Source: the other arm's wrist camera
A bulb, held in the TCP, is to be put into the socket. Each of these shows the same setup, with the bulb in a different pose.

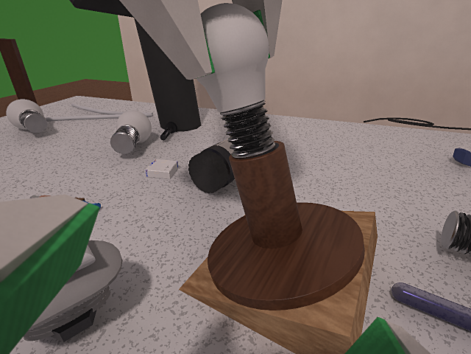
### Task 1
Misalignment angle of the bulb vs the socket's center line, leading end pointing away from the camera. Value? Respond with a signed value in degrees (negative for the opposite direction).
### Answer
-1
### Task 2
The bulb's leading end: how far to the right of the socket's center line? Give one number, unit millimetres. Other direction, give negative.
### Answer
-1
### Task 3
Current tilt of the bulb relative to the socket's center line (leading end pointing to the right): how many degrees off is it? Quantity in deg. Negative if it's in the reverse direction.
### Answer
1
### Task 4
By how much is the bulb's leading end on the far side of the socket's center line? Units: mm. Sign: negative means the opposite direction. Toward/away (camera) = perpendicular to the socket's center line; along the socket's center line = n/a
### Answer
-2
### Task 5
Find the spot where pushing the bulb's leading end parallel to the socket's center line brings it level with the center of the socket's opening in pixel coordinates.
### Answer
[254, 151]

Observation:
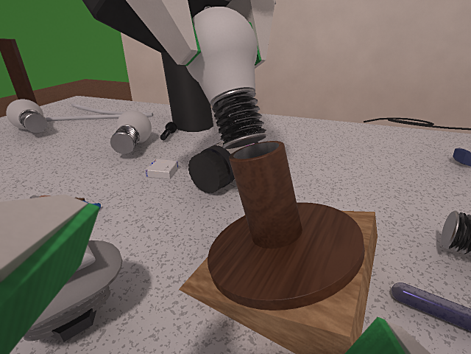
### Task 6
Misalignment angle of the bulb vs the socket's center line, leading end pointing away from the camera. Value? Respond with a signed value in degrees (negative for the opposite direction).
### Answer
-21
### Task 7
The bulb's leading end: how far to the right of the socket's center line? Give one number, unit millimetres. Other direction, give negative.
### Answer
-5
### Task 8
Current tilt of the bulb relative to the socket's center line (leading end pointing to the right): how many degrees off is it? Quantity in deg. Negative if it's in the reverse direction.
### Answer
1
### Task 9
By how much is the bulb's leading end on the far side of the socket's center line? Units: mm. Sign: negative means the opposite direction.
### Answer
-5
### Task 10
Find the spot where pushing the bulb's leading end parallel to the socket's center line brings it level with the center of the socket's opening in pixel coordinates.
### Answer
[248, 154]

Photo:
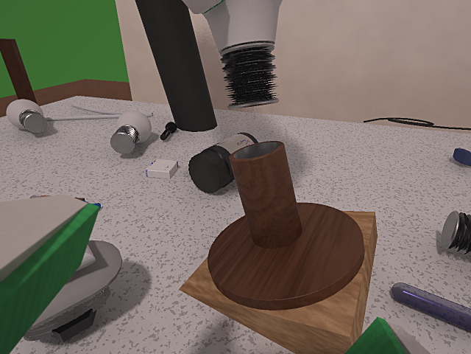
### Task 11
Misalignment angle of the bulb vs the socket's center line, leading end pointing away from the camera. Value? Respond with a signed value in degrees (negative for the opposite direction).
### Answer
-5
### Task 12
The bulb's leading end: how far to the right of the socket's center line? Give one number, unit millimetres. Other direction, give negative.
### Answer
4
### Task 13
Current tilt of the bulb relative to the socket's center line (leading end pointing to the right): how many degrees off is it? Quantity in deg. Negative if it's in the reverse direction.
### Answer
-7
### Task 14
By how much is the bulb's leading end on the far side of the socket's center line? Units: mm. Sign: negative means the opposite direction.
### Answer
-16
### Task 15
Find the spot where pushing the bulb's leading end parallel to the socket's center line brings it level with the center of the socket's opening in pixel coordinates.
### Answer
[265, 156]

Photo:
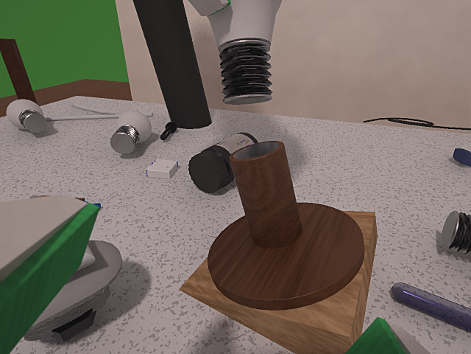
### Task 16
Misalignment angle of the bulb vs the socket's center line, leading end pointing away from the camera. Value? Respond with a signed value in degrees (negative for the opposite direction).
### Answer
-12
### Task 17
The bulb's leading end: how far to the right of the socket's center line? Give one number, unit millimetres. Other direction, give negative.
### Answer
2
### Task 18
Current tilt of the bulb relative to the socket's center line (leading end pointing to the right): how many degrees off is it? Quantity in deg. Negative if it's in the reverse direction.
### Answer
-11
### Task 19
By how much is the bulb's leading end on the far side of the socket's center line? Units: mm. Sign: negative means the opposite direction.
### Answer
-9
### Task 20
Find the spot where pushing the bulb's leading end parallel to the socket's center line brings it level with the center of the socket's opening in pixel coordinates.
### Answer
[260, 153]

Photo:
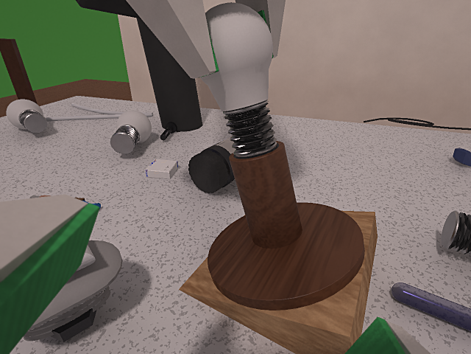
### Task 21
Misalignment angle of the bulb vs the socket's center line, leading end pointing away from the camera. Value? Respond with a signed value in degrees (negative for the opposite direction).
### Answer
0
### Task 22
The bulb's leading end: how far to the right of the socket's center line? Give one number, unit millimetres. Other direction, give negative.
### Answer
0
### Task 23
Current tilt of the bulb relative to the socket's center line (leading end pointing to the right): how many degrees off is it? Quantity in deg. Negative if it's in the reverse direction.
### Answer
0
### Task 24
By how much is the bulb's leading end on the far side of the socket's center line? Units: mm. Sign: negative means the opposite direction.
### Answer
0
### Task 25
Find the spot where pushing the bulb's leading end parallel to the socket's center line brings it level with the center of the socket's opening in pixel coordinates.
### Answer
[255, 150]

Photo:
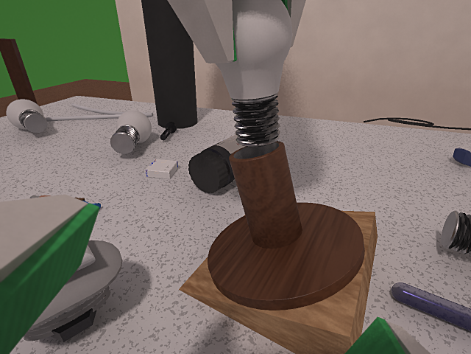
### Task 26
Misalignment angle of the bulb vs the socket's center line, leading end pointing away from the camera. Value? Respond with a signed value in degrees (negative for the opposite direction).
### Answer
7
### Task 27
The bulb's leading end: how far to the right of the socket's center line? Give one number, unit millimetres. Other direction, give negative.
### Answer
3
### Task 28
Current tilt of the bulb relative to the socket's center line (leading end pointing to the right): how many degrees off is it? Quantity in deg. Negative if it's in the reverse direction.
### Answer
-8
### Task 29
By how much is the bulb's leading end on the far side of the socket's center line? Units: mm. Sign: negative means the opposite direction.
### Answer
4
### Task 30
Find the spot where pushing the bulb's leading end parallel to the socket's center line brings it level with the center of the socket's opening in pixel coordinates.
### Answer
[260, 147]
